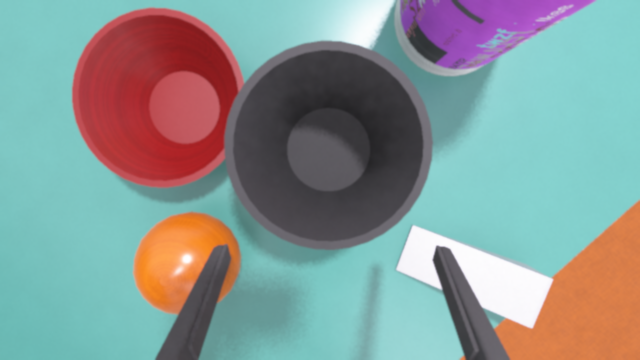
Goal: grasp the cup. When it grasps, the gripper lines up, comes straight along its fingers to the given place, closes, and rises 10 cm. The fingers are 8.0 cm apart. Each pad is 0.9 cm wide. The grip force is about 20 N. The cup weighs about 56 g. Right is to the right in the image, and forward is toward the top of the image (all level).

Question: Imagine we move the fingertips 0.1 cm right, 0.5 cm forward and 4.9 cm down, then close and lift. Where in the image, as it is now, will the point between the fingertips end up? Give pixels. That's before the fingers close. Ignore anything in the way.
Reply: (332, 215)

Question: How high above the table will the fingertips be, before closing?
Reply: 2.4 cm

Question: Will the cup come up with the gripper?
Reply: No.
